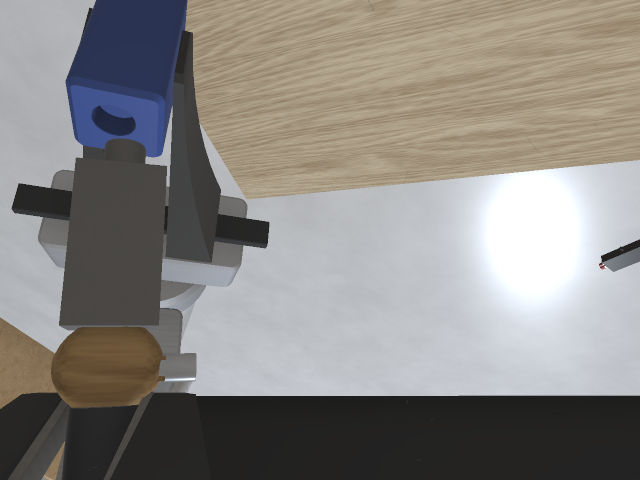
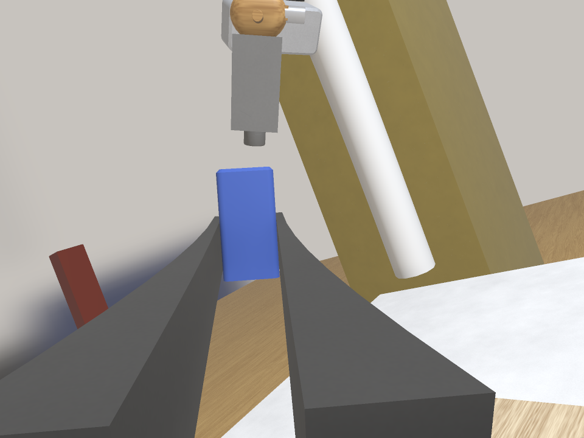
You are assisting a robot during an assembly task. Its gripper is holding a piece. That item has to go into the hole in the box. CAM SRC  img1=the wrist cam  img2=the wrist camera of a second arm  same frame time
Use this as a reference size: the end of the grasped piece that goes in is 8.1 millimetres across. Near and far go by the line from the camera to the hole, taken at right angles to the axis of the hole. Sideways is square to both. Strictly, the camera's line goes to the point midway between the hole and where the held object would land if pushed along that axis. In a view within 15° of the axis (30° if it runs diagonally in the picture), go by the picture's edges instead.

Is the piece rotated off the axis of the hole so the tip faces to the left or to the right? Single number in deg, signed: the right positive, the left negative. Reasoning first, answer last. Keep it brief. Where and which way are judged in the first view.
Tip at (125, 146)
50 mm back along its center line: (107, 395)
If it were straight, that would be at (64, 385)
The difference has a component of 49.1 px to the right
At about 6.28 px/mm, that's 49.1 / 6.28 = 7.8 mm
Its rear end leans asin(7.8 / 50) = 9° that way, so its tip points to the left
So: -9
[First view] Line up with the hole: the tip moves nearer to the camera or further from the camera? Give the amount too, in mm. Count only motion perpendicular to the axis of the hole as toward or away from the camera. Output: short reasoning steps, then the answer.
The first view: tip at (125, 146), hole at (113, 120)
The second view: tip at (254, 144), hole at (243, 169)
Let g be the gap along the axis, d the offset away from the first view's camera, and s the offset to the right in the first view
s ≈ 3.7 mm
In the first view it looks 4.3 mm out along the axis: 0.75 g + 0.66 d - 0.01 s = 4.3
In the second view it looks 9.2 mm out along the axis: 1.0 g + 0.05 d + 0.01 s = 9.2
Solving: g = 9.4 mm, d = -4.1 mm
So: Further, 4.1 mm
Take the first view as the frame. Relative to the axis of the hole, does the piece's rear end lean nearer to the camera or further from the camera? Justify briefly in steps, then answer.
If it were straight, the piece would be seen about 51° from end-on
It's seen about 66° from end-on
Its rear end leans 66 - 51 = 15° further from the camera, so its tip points nearer to the camera
So: Further
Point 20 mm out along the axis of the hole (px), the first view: (92, 192)
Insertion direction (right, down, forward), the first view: [-0.01, -0.85, 0.53]
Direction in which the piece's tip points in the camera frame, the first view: [-0.03, -0.97, 0.25]
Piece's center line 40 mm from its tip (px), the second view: (258, 29)
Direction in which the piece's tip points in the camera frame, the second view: [-0.06, 0.94, 0.34]
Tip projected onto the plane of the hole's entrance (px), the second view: (256, 169)
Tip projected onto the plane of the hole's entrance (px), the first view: (134, 114)
